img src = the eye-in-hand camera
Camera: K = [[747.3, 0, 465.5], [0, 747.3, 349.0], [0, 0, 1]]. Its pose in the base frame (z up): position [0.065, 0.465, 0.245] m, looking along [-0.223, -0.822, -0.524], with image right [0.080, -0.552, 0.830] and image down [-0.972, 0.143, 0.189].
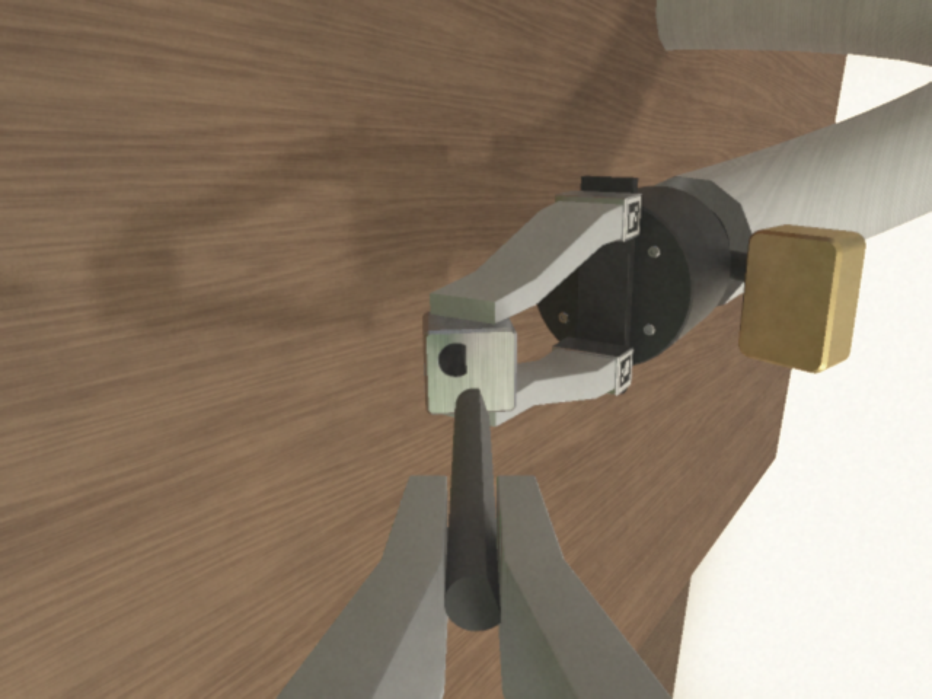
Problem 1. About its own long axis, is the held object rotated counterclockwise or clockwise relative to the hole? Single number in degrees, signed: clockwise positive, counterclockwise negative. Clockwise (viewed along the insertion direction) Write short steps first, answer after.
Across its leading end, its midline runs from (459, 410) to (488, 401)
Matched to the hole, that would run from (459, 406) to (489, 405)
So it's rolled about 17° counterclockwise
Answer: -17
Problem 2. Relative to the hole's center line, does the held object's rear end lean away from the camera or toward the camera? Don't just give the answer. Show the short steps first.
Leading end at (474, 406)
50 mm back along its center line: (475, 493)
If it were straight, that would be at (494, 498)
The difference has a component of 8.1 px toward the camera
At about 4.38 px/mm, that's 8.1 / 4.38 = 1.8 mm
Its rear end leans asin(1.8 / 50) = 2° that way, so its leading end points away from the camera
Answer: Toward
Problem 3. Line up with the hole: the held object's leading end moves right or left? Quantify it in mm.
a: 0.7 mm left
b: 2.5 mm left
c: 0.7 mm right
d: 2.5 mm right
b
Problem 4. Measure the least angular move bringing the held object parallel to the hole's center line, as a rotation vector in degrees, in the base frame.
[4, 0, 1]
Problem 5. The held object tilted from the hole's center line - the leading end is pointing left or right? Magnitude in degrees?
4 deg right
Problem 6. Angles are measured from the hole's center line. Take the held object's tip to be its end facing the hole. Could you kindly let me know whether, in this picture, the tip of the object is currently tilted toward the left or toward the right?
The tip is tilted toward the right.
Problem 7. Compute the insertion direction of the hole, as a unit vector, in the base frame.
[0.08, -0.78, -0.61]
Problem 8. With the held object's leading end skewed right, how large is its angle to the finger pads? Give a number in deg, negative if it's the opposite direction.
0
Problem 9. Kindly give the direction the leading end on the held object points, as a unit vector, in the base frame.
[0.06, -0.83, -0.55]
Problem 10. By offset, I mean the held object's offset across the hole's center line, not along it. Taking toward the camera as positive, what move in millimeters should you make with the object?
5.0 mm
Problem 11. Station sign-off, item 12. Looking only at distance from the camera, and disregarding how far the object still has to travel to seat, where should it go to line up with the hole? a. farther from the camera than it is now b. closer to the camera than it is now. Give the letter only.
b
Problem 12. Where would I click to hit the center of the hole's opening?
(455, 360)
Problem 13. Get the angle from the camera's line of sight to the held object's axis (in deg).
21
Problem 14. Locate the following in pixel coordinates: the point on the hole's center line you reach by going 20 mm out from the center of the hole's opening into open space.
(460, 383)
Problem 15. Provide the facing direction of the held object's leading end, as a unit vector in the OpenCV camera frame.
[0.01, -0.28, 0.96]
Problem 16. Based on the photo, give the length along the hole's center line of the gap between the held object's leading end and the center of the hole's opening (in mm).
25.1
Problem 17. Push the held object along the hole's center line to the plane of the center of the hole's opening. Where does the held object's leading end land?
(467, 374)
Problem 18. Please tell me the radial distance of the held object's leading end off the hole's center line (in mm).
5.6
